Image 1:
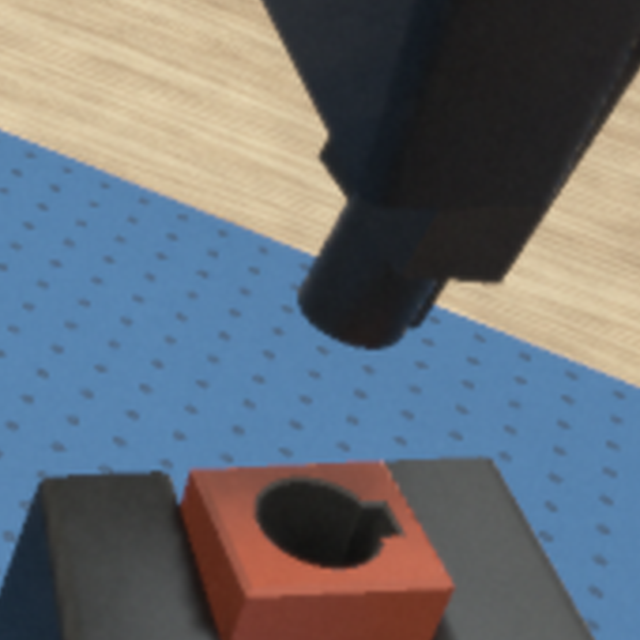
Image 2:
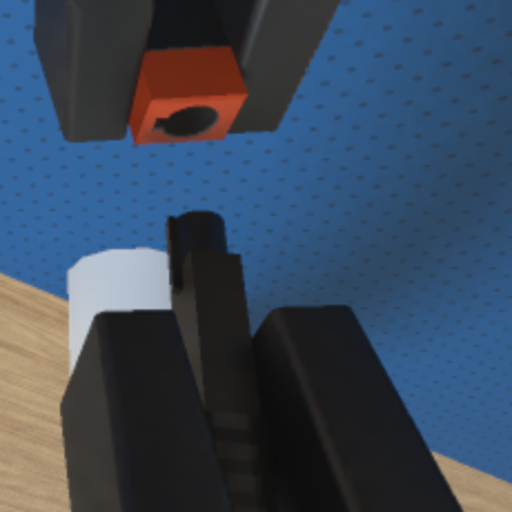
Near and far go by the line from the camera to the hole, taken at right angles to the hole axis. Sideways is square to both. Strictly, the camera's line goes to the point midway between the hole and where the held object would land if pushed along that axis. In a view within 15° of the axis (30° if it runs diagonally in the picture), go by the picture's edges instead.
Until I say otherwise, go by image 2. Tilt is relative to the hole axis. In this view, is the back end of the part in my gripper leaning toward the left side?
Yes
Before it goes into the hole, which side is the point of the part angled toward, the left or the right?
It's angled toward the right.
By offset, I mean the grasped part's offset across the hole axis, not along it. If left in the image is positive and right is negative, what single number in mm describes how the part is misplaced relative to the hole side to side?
+2.5 mm
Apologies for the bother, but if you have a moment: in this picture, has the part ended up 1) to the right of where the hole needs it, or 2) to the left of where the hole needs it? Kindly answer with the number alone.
2
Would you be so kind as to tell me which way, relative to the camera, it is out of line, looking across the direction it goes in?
Away from the camera
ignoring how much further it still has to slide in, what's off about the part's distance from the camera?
it's too far
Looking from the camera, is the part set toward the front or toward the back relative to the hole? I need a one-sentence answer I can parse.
It is set toward the back.
